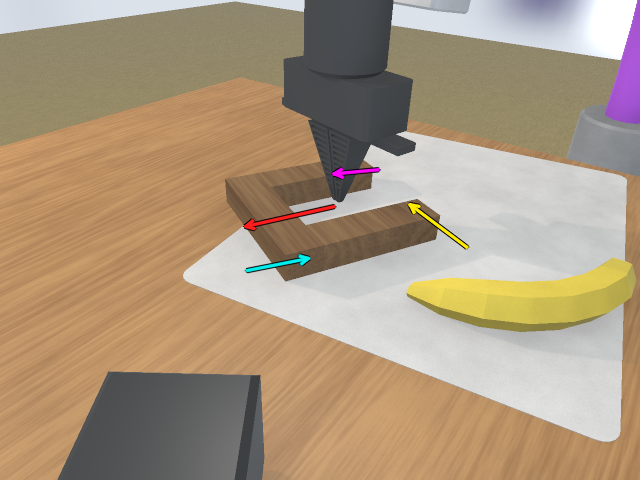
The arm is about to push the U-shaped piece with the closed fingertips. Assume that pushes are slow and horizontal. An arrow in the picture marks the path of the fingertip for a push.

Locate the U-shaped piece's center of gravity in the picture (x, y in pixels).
[315, 210]
